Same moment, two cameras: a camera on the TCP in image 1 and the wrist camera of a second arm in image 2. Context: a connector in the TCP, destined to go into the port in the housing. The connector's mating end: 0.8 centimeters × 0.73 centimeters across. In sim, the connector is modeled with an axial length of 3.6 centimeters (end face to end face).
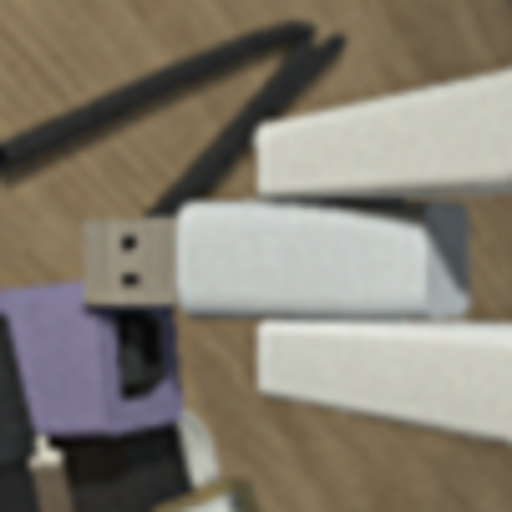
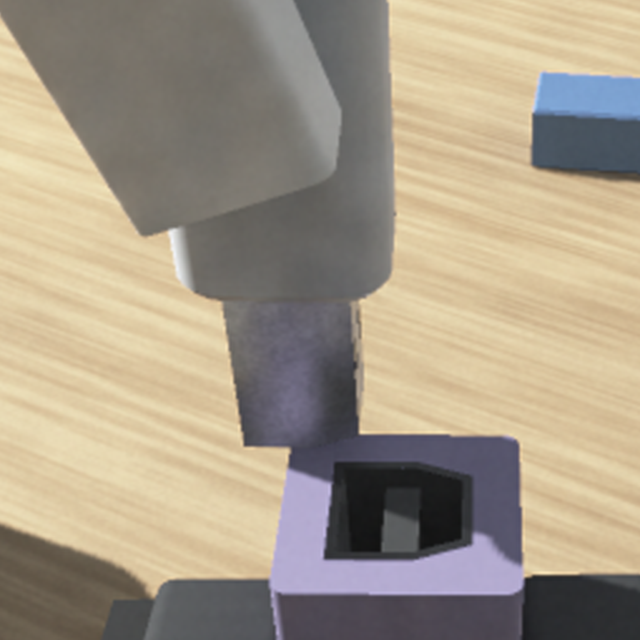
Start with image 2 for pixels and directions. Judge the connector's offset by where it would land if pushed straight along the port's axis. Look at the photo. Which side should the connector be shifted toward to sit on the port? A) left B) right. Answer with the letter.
B
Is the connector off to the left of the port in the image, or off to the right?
It's off to the left.
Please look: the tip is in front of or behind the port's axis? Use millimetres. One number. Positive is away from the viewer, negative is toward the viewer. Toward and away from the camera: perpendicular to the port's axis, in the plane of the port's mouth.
+10.1
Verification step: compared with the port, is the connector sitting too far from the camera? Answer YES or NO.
YES
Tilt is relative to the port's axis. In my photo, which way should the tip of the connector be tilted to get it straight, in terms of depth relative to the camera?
Toward the camera
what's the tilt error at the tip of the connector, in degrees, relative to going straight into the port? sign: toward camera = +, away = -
-6°
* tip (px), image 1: (102, 261)
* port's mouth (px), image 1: (140, 352)
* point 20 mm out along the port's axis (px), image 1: (313, 337)
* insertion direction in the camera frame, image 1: [-0.87, 0.11, 0.49]
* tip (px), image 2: (306, 409)
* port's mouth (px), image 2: (401, 509)
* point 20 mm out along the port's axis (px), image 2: (387, 199)
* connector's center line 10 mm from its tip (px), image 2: (292, 278)
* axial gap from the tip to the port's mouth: 0.8 mm
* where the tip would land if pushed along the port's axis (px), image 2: (307, 418)
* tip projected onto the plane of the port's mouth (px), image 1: (96, 262)
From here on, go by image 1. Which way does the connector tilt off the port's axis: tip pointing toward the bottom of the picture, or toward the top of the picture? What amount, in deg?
6 degrees up
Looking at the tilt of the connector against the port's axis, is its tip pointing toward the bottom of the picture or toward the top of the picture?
up
